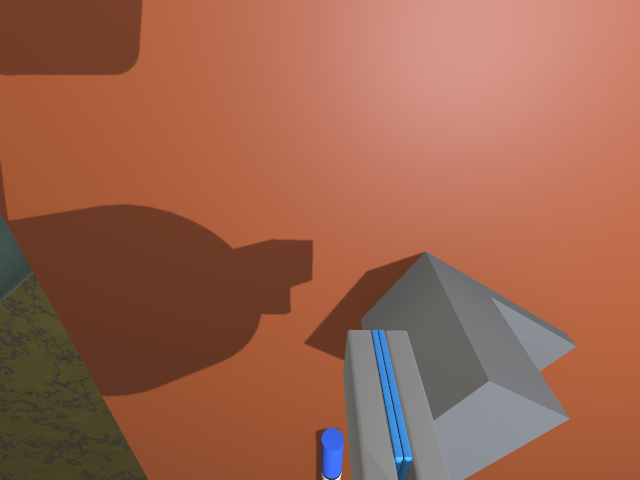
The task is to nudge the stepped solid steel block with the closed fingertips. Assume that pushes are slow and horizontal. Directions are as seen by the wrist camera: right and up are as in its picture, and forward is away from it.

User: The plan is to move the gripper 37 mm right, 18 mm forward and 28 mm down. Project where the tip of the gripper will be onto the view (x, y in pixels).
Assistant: (462, 411)

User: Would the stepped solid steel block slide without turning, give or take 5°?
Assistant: Yes
